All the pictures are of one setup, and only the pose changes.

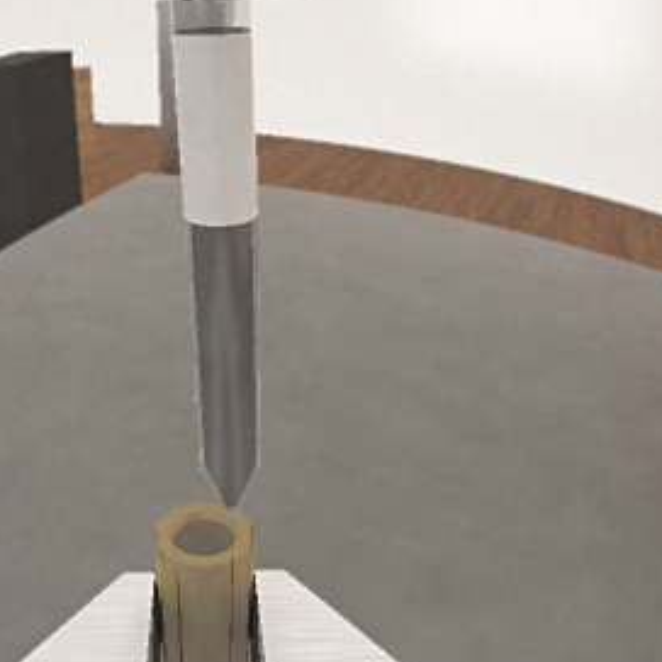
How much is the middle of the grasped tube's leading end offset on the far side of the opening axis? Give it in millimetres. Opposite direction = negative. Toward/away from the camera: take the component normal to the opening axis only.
-1.5
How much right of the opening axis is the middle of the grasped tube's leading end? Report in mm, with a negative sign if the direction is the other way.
4.0
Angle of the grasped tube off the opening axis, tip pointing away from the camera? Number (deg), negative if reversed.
0
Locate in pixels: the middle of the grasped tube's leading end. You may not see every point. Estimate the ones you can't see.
(231, 508)
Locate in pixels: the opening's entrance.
(204, 532)

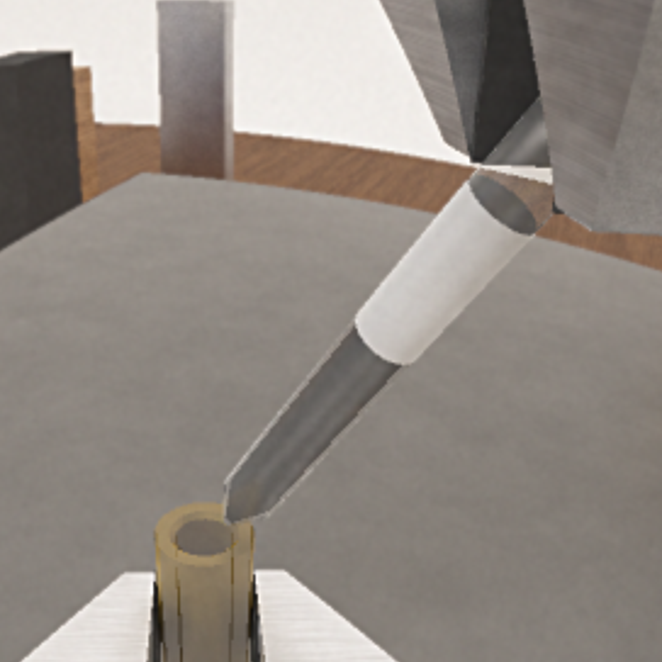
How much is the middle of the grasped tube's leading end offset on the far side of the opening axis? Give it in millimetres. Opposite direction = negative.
1.9
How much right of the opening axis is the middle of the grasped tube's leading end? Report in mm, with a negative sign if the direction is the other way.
3.7
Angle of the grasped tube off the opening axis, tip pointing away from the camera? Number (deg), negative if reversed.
19
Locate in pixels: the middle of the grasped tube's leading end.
(228, 520)
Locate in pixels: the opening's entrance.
(204, 532)

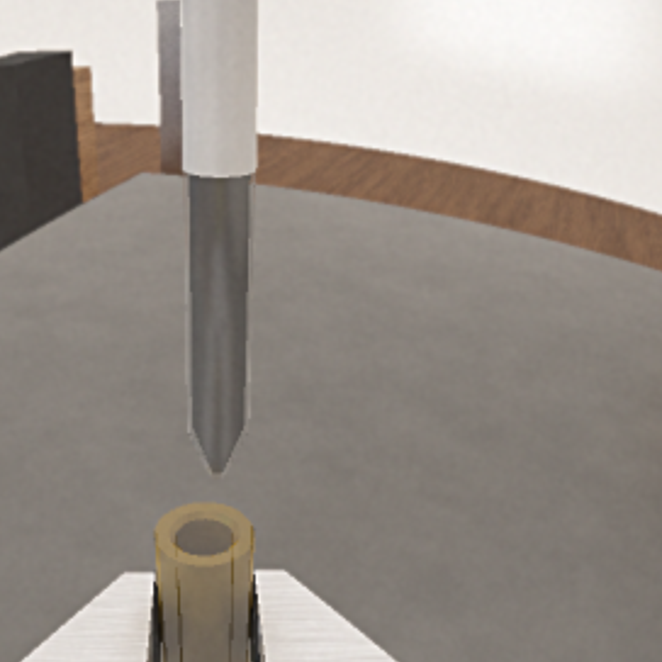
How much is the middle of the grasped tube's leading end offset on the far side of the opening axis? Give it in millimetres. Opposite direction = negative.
0.0
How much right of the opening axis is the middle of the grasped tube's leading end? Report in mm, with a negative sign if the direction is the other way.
2.0
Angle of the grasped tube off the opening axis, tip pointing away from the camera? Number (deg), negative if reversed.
-2
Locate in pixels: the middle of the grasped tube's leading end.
(217, 474)
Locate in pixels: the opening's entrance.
(204, 532)

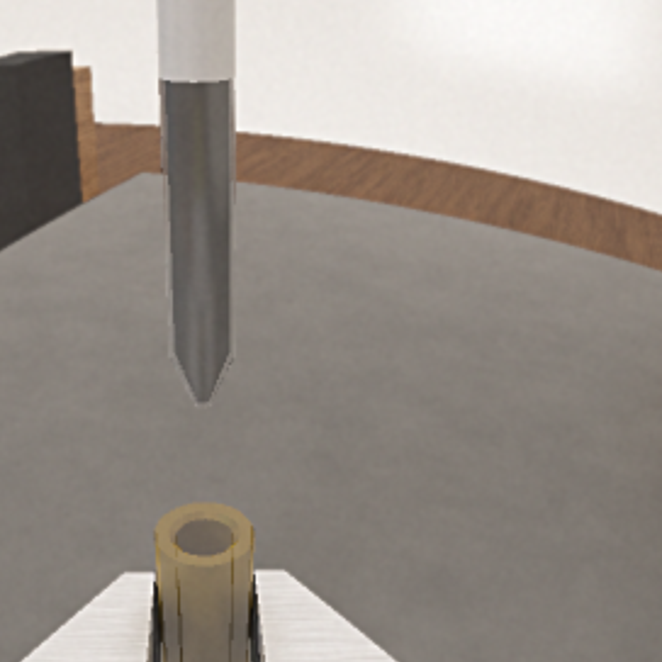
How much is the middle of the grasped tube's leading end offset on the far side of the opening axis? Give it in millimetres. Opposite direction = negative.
0.0
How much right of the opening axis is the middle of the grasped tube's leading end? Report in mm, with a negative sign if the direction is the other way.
0.0
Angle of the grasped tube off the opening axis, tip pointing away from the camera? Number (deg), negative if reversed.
0
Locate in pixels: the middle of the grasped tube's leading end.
(202, 404)
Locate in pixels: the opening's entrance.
(204, 532)

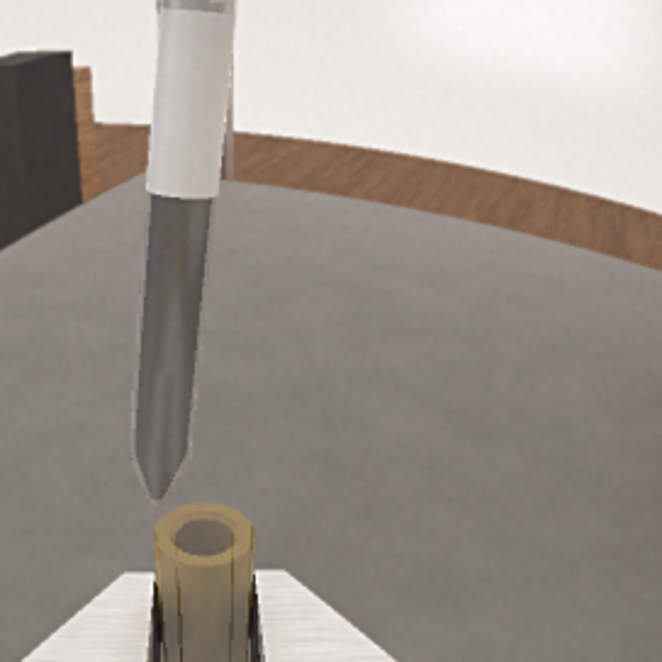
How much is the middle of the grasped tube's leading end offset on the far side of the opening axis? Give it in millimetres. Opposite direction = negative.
-2.8
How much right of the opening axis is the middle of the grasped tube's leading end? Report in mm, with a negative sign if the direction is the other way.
-6.8
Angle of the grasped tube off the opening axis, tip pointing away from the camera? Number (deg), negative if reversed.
-6
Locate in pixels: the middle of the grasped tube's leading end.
(156, 501)
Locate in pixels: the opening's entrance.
(204, 532)

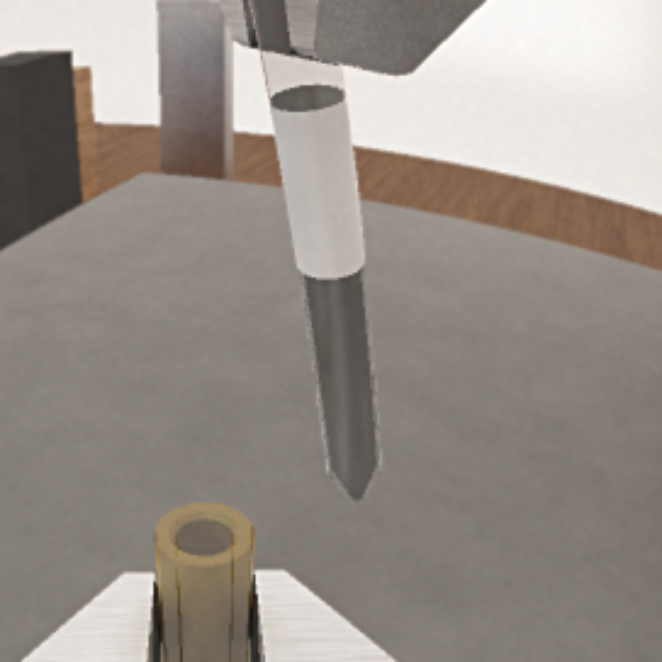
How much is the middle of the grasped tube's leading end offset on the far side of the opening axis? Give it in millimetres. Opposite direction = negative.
10.4
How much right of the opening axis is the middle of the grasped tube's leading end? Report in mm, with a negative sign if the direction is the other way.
23.1
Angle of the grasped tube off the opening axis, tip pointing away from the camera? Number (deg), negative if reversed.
10
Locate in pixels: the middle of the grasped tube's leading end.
(357, 499)
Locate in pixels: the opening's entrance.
(204, 532)

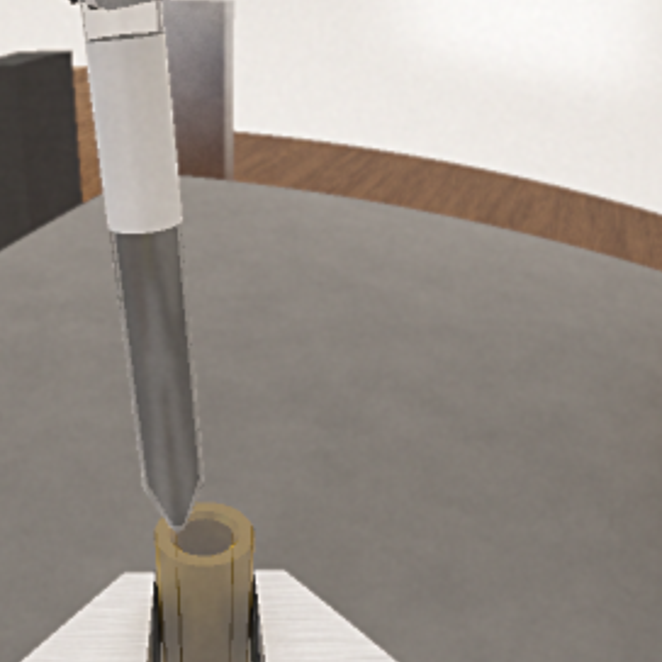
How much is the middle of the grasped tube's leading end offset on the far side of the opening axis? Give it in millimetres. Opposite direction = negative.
-5.6
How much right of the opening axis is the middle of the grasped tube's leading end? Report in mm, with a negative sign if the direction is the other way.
-3.8
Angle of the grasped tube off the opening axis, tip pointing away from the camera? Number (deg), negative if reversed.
-3
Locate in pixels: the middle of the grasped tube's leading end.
(178, 527)
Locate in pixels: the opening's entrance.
(204, 532)

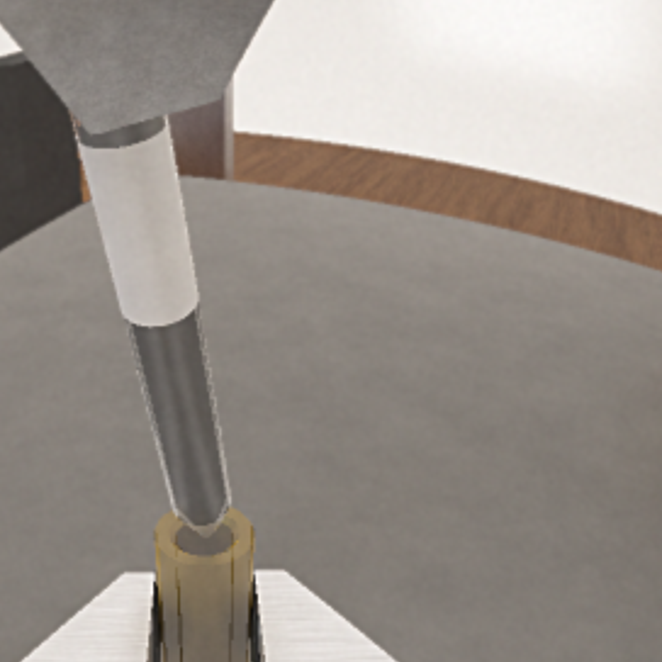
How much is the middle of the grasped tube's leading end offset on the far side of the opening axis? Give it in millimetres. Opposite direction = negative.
-1.9
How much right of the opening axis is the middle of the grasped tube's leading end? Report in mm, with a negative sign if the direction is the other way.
0.5
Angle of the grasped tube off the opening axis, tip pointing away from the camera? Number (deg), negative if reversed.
15
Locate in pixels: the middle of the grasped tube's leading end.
(207, 532)
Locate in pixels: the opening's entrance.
(204, 532)
